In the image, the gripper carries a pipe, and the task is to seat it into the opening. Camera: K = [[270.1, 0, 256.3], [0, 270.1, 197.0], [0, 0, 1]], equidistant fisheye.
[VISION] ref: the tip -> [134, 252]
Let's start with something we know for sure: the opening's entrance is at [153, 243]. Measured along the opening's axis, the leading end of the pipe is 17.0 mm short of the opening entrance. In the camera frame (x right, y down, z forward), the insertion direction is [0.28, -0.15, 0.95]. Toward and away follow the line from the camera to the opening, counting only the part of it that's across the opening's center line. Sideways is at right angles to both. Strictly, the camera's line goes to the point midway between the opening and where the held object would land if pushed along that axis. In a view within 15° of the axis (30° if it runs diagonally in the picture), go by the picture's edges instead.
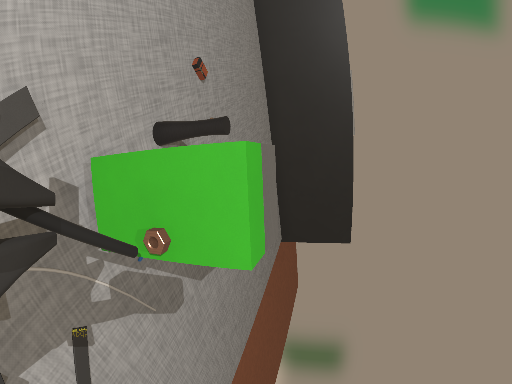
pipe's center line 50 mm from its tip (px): [54, 224]
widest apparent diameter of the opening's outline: 12 px
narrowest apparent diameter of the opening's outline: 9 px
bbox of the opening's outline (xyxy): [148, 237, 157, 248]
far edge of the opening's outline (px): [149, 244]
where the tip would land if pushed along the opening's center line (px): [153, 242]
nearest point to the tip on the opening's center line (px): [134, 252]
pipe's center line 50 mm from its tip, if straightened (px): [57, 289]

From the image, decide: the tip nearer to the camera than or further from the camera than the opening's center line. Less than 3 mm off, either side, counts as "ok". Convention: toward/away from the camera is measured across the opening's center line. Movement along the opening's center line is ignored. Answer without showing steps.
ok

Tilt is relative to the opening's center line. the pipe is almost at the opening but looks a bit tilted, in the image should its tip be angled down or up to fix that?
its tip should be angled up.

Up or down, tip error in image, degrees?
Down 28°
